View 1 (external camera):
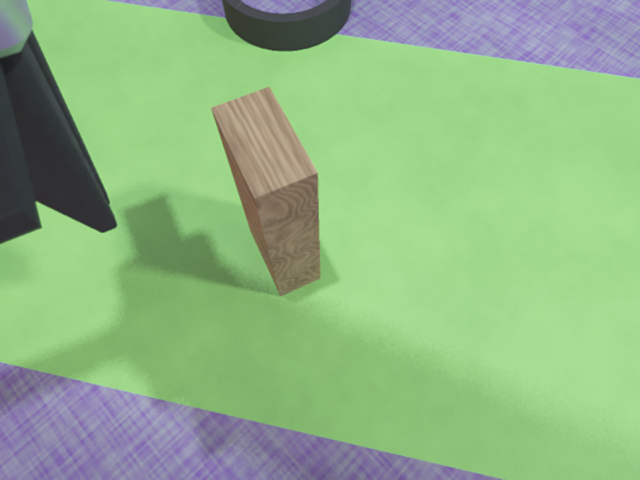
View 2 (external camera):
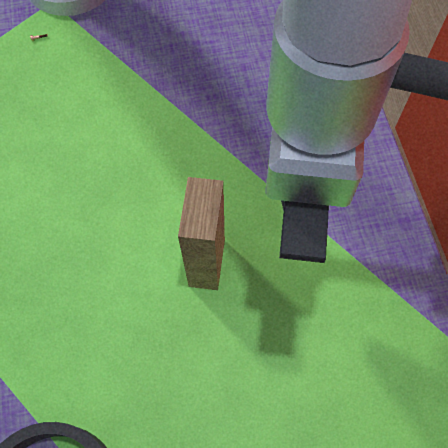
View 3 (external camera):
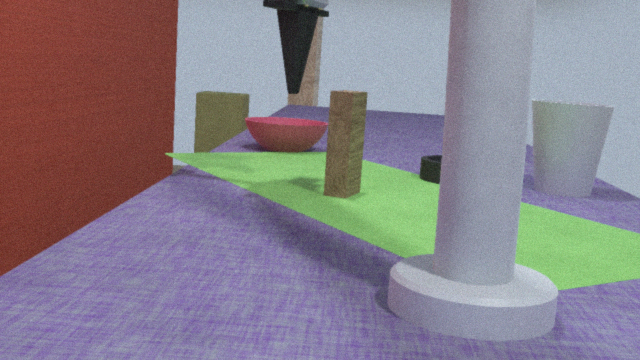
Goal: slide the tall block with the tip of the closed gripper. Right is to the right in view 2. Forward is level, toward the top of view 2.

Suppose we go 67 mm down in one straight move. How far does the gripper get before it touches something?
All the way
